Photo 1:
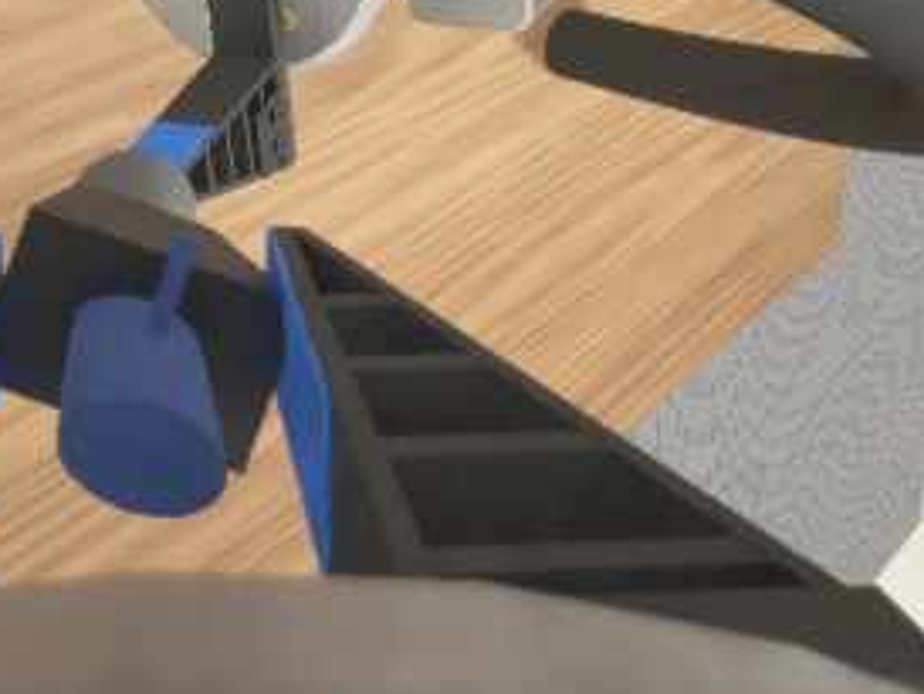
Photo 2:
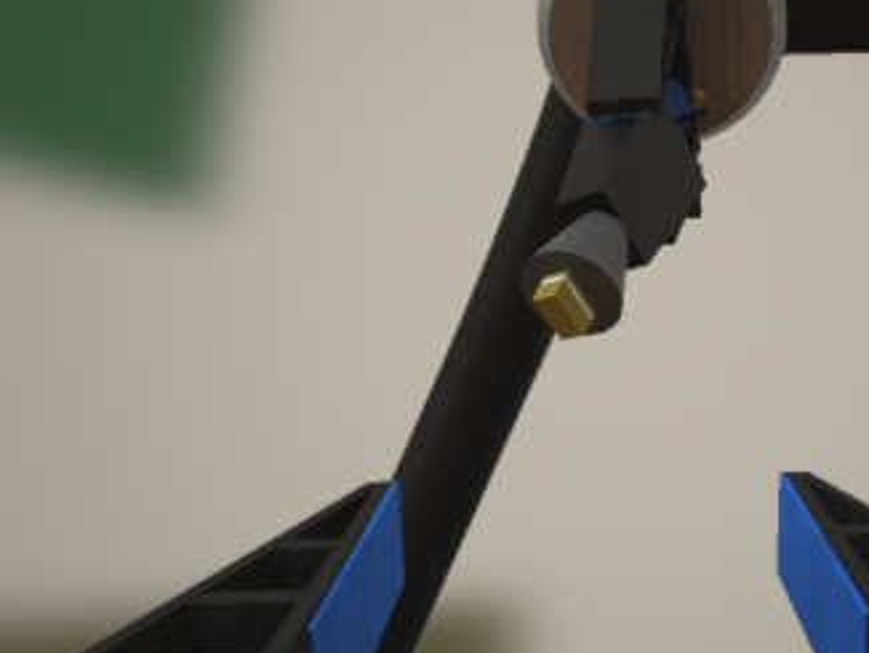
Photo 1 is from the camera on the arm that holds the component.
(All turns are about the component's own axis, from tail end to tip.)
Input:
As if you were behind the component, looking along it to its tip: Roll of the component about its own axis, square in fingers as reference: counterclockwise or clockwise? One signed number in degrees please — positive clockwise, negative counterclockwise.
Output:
21
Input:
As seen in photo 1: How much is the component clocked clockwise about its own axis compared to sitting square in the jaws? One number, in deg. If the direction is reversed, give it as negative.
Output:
21
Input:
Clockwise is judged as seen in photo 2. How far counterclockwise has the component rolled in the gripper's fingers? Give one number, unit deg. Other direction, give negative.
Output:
21
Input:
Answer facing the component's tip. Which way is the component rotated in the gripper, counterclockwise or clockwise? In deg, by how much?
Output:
counterclockwise, 21°
